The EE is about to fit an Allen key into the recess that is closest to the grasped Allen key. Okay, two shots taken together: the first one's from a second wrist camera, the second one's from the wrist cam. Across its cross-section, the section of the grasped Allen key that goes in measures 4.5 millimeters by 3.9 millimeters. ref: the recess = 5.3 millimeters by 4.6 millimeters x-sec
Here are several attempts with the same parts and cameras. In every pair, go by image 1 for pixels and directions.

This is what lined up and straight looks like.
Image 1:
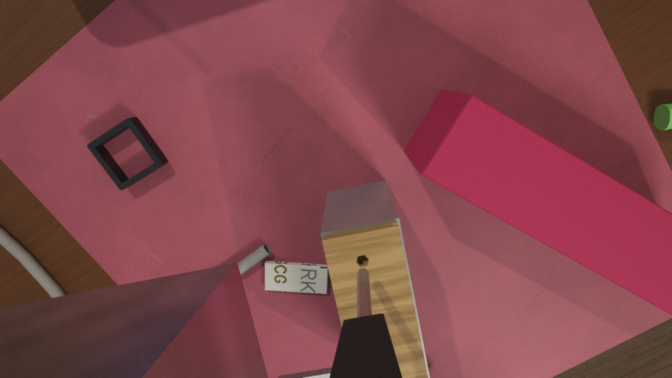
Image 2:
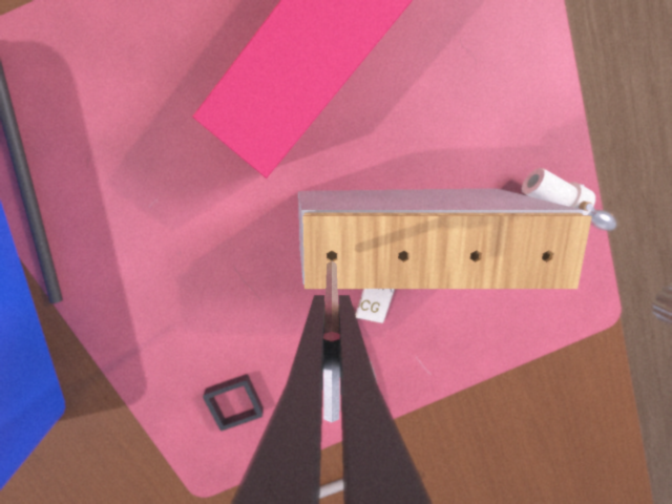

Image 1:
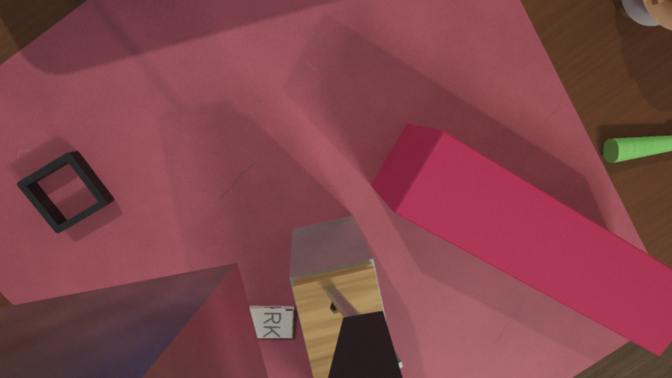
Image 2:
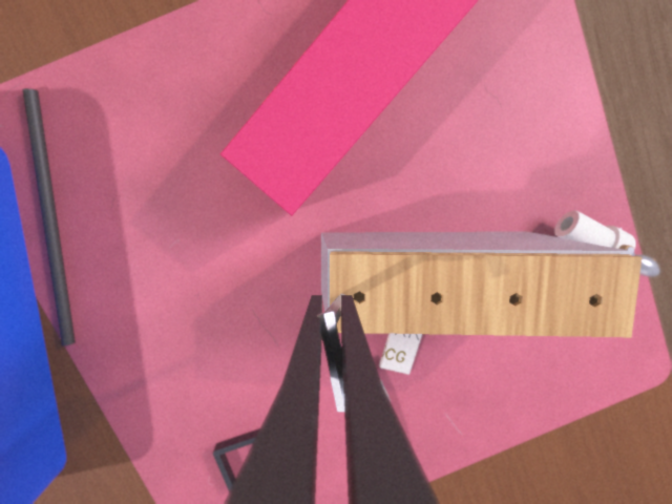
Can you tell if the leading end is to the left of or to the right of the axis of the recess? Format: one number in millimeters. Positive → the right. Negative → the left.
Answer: -0.7
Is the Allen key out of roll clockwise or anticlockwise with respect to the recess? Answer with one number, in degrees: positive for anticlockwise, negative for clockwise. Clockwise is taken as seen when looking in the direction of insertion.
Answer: 13.1
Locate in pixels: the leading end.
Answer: [332, 291]
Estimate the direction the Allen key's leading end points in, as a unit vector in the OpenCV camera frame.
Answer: [-0.23, -0.02, 0.97]
